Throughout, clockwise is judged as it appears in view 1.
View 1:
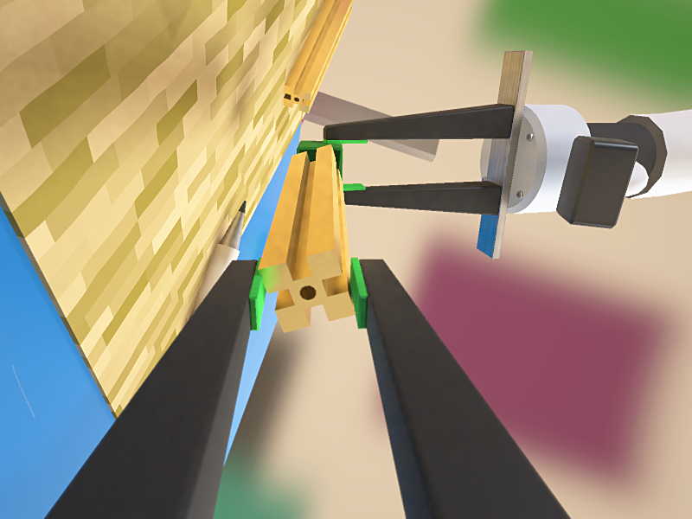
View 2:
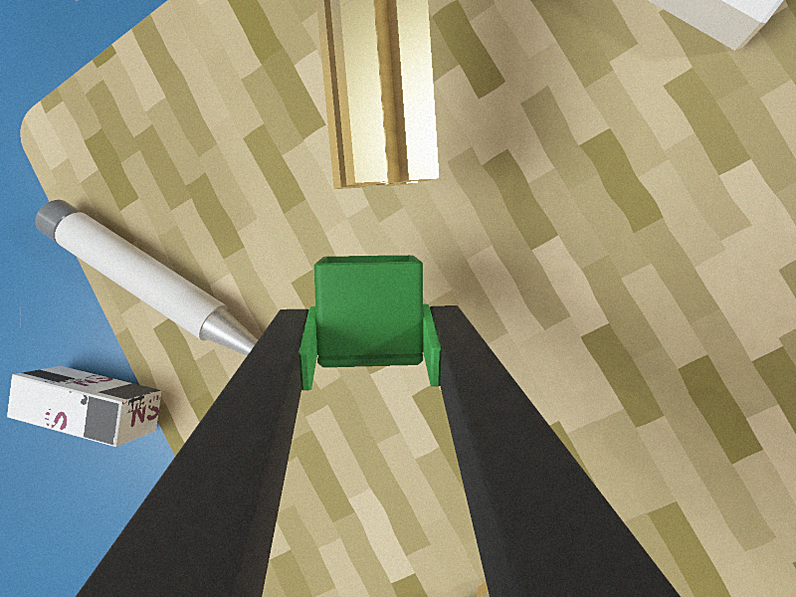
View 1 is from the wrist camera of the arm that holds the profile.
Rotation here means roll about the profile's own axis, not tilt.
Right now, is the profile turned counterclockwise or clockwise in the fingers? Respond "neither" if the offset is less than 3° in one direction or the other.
Counterclockwise
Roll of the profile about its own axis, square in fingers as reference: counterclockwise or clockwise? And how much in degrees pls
Counterclockwise, 17°
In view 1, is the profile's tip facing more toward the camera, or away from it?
Away
